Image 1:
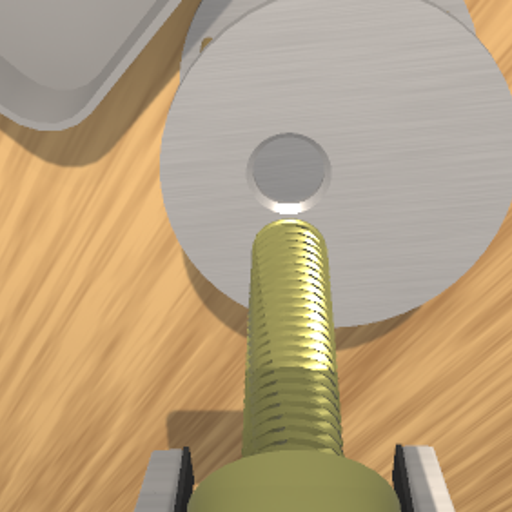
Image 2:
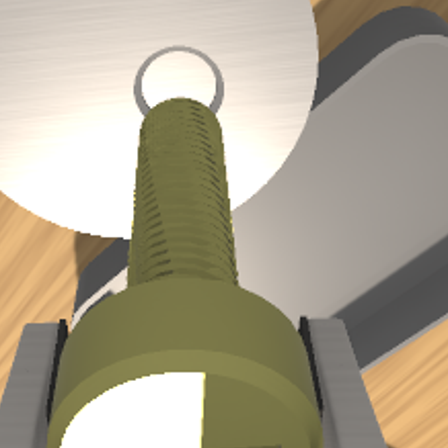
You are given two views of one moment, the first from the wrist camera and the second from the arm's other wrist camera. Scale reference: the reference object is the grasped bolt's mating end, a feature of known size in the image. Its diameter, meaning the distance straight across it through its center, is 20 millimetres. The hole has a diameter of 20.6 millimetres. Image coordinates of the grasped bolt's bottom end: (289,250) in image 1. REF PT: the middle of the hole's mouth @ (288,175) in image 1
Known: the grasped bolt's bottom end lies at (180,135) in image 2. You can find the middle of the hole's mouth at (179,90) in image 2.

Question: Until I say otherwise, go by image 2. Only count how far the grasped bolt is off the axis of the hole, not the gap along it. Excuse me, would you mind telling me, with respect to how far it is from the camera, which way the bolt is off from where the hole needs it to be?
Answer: Too near the camera
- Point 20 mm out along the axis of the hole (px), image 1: (289,212)
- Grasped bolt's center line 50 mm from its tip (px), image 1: (291,384)
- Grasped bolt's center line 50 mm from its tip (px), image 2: (182,252)
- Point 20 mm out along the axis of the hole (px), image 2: (179,122)
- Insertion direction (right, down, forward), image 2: [-0.01, -0.61, 0.79]
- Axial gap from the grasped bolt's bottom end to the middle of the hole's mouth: 33.7 mm
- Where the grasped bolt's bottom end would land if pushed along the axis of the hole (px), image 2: (179,80)
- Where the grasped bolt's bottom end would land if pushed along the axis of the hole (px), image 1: (288,184)
